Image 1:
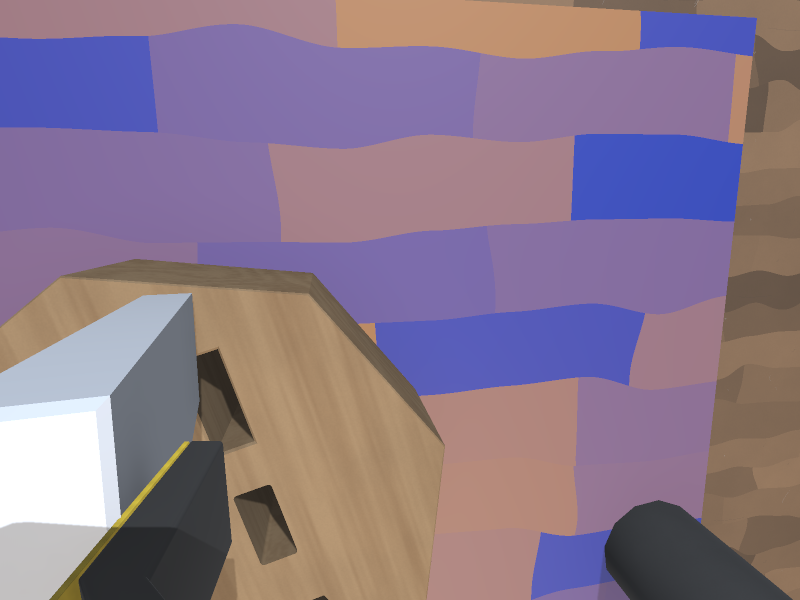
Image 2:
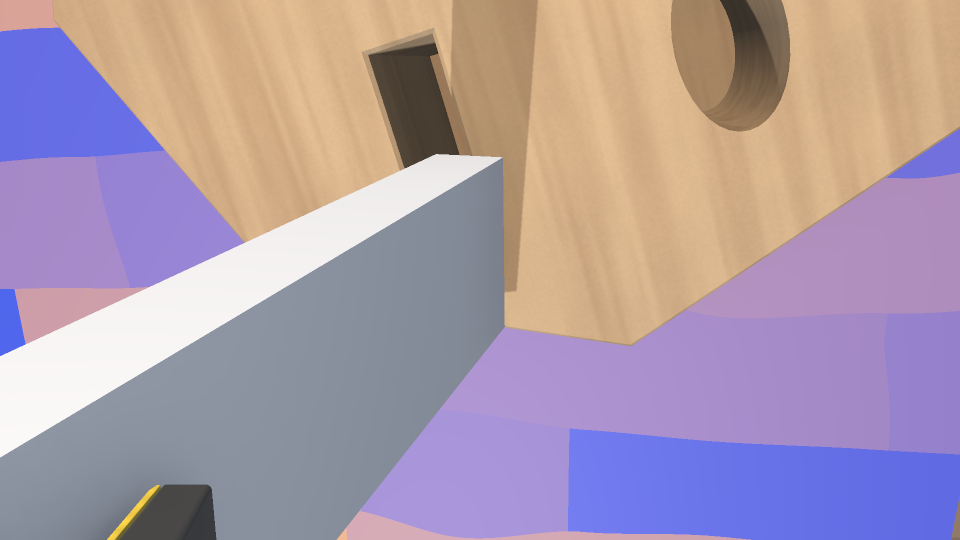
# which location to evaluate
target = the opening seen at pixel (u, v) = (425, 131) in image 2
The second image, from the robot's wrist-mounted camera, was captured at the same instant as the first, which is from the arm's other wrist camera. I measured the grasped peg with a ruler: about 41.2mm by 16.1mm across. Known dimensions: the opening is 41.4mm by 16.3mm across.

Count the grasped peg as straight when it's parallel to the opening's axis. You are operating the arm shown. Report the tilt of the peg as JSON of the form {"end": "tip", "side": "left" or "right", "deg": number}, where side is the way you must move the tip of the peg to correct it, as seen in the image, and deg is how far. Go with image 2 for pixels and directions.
{"end": "tip", "side": "left", "deg": 11}
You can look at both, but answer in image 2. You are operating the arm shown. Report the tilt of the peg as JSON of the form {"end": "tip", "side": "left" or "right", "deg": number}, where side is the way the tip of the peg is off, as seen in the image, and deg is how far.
{"end": "tip", "side": "right", "deg": 11}
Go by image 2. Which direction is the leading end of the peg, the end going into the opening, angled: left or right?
right
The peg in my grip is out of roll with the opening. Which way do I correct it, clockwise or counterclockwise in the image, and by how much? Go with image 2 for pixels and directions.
Counterclockwise, by 17°.
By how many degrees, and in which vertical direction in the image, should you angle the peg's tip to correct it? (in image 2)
4° down
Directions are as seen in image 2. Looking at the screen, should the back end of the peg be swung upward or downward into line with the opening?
upward
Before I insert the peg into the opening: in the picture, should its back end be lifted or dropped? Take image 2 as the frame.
Lifted
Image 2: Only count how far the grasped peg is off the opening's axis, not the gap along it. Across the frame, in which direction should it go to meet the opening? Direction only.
left
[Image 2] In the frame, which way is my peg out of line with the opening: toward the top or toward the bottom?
bottom
